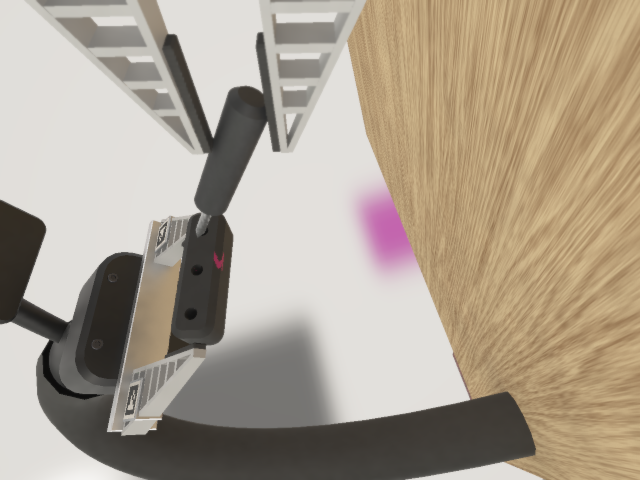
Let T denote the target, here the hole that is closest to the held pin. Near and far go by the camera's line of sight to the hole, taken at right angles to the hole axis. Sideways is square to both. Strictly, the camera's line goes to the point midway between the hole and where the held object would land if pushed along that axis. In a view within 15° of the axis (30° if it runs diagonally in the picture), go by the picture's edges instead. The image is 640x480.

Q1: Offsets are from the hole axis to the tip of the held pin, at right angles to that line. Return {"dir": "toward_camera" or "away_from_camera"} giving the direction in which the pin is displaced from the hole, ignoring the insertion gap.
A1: {"dir": "toward_camera"}

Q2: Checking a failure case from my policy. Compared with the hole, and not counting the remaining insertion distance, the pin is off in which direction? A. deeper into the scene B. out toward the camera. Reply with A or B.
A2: B

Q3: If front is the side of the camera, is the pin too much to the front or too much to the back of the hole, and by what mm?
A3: Too much to the front, 4 mm.

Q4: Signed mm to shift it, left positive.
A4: -3 mm

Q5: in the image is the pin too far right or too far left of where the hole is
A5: too far left

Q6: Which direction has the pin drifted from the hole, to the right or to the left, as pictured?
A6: It has drifted to the left.

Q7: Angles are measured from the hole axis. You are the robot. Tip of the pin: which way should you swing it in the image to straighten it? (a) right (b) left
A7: a
